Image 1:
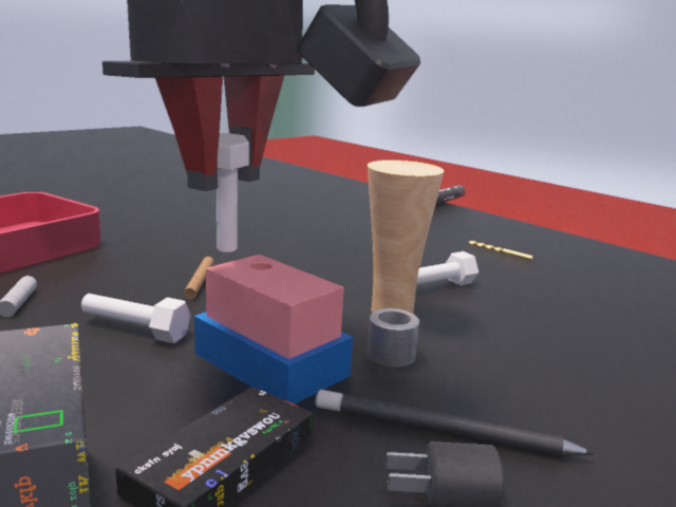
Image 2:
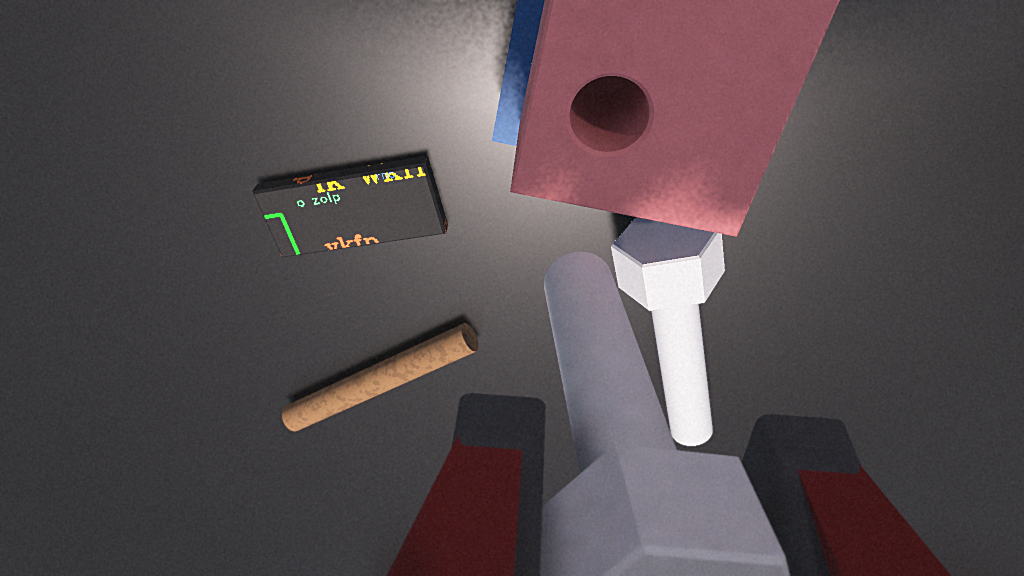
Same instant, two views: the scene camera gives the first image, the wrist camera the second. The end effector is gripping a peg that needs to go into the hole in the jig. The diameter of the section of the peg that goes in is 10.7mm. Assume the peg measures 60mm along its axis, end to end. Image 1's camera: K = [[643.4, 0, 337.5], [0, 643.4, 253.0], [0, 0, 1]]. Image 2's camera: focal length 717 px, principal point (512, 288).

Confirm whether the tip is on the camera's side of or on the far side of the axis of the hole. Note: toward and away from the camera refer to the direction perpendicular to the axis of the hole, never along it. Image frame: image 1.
far side
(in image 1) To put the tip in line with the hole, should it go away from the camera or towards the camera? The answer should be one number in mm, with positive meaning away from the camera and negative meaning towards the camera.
-18.8
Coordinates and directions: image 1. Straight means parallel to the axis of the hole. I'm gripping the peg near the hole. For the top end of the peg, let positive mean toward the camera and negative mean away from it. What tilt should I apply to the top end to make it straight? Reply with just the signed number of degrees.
-9
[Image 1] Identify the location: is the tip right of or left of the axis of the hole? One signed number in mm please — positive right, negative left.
-18.0
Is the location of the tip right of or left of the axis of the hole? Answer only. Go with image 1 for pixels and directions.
left
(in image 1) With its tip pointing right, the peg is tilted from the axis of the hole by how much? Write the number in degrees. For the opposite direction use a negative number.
0
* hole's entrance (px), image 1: (261, 265)
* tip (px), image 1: (227, 247)
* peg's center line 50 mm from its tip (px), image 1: (226, 159)
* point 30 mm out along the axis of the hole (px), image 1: (262, 209)
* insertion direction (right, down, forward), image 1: [-0.06, 0.95, 0.32]
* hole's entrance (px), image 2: (609, 116)
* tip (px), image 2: (577, 282)
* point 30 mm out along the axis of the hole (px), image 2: (623, 225)
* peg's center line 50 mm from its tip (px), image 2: (649, 539)
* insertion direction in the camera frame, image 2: [0.06, -0.58, 0.81]
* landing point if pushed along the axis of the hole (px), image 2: (577, 270)
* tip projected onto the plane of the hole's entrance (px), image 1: (227, 253)
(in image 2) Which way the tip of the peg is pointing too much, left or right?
It points too much to the left.
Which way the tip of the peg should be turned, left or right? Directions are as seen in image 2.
It should be turned to the right.
